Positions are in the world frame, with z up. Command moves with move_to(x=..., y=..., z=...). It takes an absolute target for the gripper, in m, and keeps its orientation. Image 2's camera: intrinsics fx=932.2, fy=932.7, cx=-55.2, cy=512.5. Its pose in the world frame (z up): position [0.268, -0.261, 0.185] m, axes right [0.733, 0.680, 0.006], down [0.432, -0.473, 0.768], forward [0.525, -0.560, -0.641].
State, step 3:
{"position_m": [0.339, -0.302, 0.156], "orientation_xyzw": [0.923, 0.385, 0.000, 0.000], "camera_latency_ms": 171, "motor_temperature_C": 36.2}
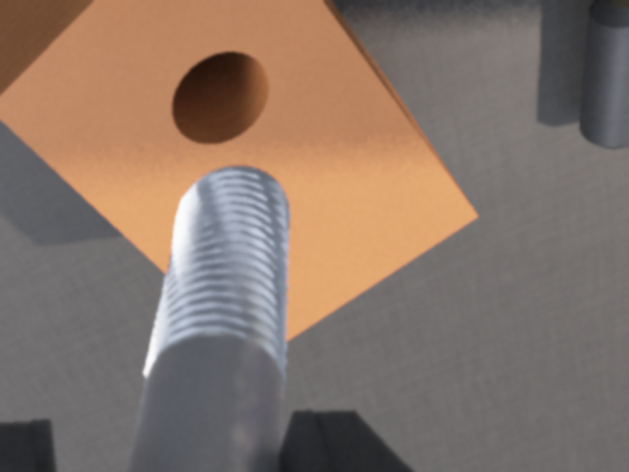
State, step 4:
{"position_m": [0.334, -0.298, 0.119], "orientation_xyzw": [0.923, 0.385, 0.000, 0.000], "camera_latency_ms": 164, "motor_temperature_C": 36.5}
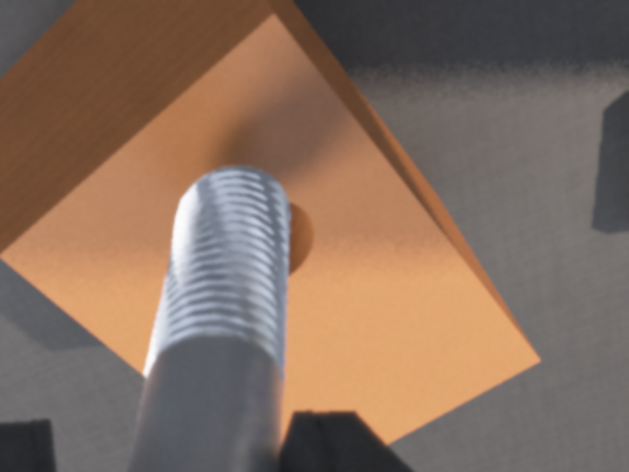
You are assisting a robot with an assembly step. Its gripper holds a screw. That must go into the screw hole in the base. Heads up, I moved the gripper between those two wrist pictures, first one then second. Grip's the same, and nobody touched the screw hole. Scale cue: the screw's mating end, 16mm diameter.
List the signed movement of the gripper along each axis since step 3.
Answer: [-0.005, 0.004, -0.037]
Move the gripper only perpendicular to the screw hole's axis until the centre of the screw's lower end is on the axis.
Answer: move_to(x=0.348, y=-0.301, z=0.119)
